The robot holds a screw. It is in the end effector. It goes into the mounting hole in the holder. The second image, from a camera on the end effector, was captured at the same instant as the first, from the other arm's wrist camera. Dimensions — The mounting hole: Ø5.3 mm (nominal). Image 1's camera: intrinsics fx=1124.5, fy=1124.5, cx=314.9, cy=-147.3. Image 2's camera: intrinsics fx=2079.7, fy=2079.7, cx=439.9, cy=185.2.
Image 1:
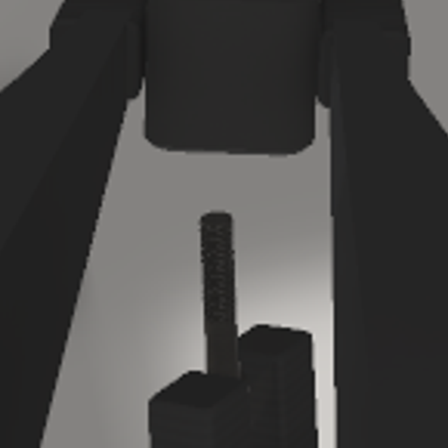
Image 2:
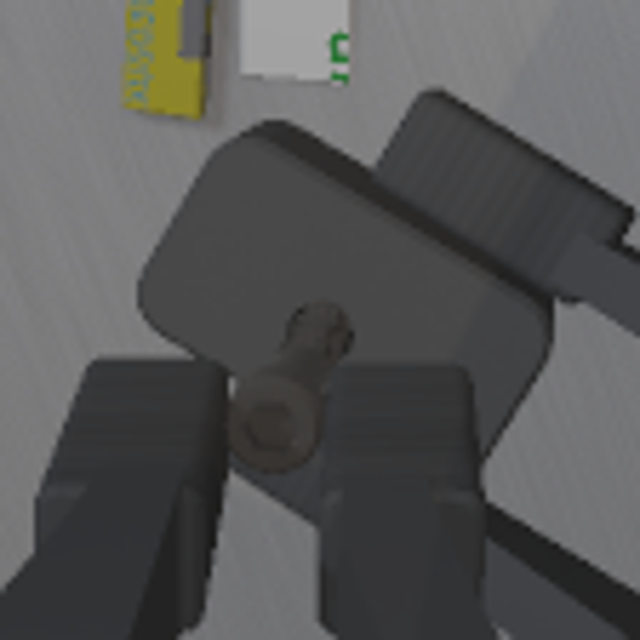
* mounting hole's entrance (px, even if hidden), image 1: [254, 102]
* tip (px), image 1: [216, 217]
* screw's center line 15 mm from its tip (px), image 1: [221, 340]
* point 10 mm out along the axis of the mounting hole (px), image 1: [251, 185]
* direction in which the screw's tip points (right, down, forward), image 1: [-0.03, -1.00, -0.09]
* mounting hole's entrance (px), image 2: [319, 335]
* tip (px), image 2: [323, 326]
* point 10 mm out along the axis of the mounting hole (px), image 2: [303, 361]
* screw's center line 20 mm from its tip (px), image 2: [279, 411]
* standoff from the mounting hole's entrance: 14 mm
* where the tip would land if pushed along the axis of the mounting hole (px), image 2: [344, 292]
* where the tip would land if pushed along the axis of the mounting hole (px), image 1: [220, 101]
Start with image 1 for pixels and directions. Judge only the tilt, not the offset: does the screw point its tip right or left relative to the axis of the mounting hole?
left
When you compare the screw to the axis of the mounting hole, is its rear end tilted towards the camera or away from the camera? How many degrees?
towards, 2 deg
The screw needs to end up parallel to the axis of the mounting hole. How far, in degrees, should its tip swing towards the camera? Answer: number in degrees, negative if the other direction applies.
2
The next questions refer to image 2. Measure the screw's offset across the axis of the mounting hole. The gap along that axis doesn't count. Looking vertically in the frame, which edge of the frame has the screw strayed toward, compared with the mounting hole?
The top edge
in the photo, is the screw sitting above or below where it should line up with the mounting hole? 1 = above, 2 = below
1
